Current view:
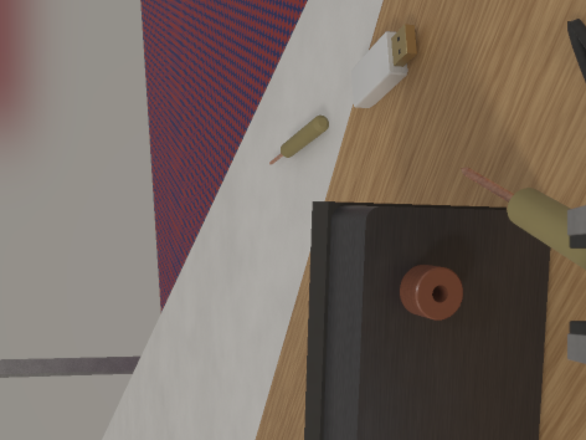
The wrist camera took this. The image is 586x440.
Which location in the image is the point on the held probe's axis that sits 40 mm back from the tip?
[539, 215]
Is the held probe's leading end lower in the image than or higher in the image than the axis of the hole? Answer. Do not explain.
Higher
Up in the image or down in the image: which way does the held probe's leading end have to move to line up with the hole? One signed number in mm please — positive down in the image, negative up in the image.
33
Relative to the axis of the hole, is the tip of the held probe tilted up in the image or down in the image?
Up
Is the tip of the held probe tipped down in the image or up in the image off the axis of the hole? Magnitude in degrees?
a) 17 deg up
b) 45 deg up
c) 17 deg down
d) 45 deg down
a
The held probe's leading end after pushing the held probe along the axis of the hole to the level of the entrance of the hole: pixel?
[448, 169]
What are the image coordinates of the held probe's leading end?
[461, 168]
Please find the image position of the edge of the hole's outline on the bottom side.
[439, 302]
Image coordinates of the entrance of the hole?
[440, 293]
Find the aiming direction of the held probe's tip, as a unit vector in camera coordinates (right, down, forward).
[-0.19, -0.37, 0.91]
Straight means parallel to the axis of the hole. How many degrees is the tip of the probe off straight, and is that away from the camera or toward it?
4°, away from the camera
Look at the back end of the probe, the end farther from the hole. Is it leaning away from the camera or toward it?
Toward it
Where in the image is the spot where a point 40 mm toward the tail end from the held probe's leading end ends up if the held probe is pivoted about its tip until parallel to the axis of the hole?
[560, 161]
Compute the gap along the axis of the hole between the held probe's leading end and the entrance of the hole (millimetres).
7 mm
